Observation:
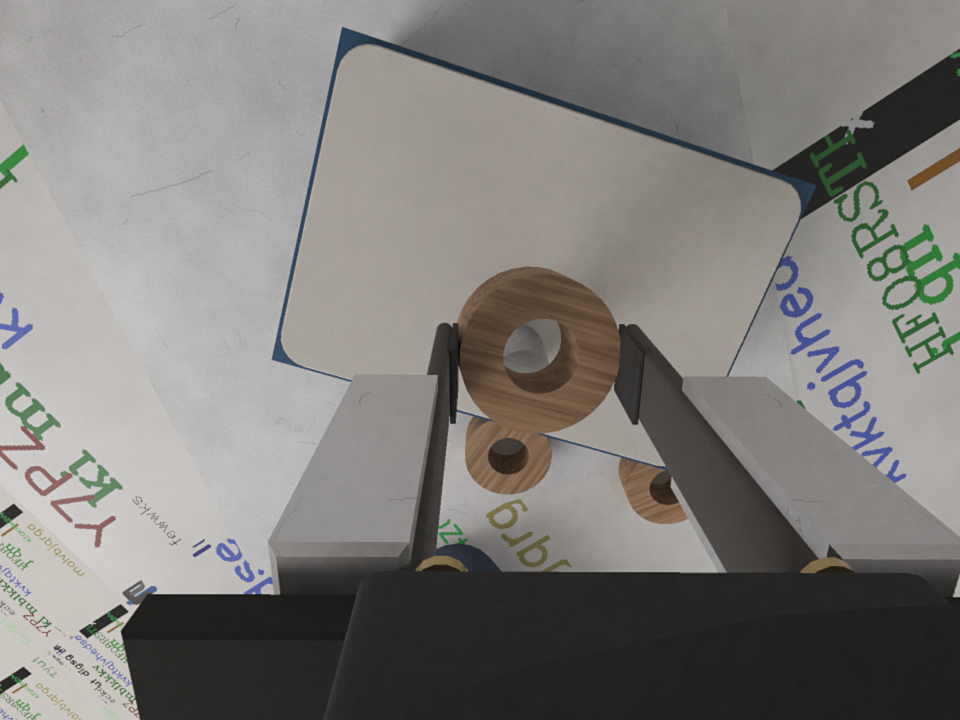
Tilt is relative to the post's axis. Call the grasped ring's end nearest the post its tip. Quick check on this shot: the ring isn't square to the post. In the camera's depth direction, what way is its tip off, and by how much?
Away from the camera, 3°
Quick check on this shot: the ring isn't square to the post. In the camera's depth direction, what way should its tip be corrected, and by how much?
Toward the camera, 3°
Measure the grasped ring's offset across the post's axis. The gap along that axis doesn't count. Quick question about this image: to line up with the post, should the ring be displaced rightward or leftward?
It should be displaced leftward.
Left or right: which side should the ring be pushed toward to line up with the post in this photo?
left
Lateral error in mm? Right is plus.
3.4 mm
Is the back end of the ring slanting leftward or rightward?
It slants rightward.
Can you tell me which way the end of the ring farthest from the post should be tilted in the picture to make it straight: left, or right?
Left
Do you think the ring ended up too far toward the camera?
Yes
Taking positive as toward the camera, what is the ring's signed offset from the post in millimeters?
+14.8 mm
